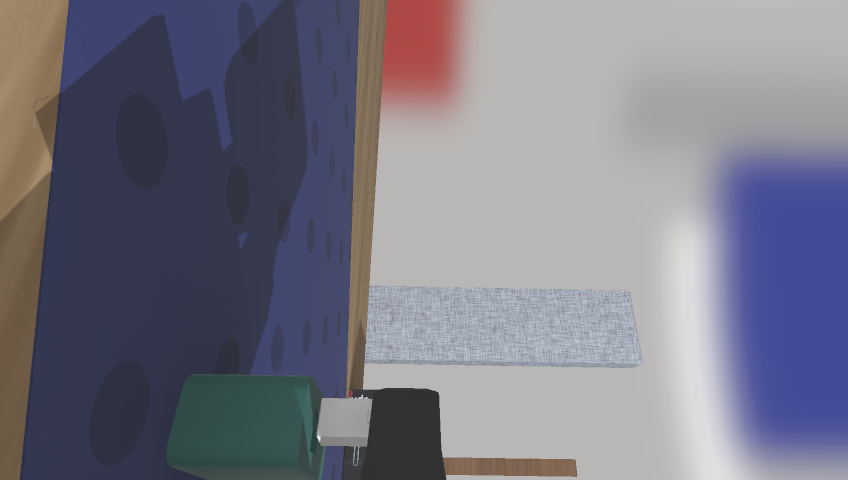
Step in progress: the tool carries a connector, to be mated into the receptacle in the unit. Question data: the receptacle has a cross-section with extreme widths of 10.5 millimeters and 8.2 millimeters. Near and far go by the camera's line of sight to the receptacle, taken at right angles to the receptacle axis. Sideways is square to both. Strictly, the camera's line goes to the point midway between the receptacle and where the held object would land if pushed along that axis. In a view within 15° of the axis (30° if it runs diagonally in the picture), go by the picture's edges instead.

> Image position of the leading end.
(320, 421)
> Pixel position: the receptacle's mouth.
(315, 432)
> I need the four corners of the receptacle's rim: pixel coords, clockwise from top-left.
(315, 407), (320, 415), (315, 456), (309, 450)
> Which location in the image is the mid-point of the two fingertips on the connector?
(406, 414)
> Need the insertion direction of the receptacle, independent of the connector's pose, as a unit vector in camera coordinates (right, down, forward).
[-1.00, -0.02, -0.01]
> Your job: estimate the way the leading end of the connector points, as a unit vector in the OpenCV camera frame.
[-1.00, -0.02, -0.01]
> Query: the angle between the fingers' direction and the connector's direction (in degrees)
90.0°
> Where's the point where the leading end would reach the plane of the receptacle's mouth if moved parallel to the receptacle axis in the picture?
(314, 421)
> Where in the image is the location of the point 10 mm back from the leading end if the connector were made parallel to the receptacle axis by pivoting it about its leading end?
(359, 422)
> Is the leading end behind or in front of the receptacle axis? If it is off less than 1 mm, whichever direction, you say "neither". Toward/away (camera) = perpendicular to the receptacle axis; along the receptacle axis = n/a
In front
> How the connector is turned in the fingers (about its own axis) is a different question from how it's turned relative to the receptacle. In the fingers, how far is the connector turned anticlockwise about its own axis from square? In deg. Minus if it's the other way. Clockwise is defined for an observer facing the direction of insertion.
21.8
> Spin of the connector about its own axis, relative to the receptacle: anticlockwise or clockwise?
Clockwise
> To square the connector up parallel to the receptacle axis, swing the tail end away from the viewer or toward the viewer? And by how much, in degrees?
0.0°
